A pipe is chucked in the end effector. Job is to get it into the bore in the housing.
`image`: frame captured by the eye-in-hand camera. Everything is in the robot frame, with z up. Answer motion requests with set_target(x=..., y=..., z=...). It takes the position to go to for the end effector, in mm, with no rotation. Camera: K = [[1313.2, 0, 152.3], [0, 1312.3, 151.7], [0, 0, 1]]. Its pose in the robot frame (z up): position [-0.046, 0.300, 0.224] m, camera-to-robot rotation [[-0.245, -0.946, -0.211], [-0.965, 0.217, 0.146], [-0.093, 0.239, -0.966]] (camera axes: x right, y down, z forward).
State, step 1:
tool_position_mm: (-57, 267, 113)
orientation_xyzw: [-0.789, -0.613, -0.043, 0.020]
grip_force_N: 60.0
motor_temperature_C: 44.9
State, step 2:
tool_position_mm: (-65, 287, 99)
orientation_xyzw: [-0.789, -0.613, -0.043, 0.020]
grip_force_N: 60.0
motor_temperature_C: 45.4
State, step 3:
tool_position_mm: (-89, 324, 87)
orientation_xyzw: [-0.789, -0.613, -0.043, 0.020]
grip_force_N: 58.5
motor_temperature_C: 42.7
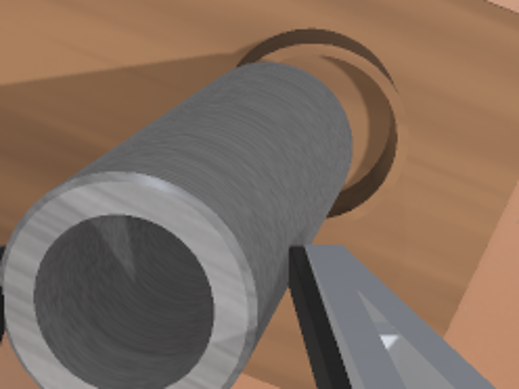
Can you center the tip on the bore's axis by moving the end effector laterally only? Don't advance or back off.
set_target(x=-91, y=317, z=87)
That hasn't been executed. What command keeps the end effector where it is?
set_target(x=-89, y=324, z=87)
